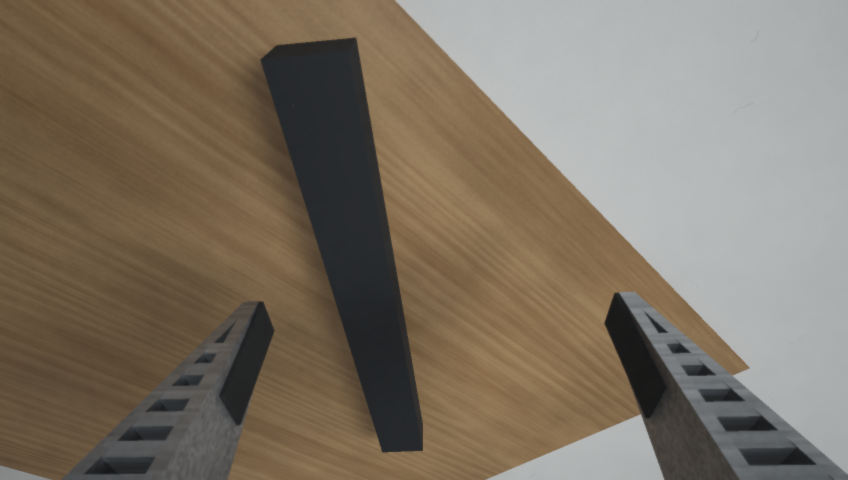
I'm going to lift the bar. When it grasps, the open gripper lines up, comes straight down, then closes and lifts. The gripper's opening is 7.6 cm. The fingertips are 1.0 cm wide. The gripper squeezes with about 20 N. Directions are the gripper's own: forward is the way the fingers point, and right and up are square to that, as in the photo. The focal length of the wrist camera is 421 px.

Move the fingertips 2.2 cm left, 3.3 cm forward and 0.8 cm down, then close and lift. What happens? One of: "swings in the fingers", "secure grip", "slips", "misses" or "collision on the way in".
secure grip
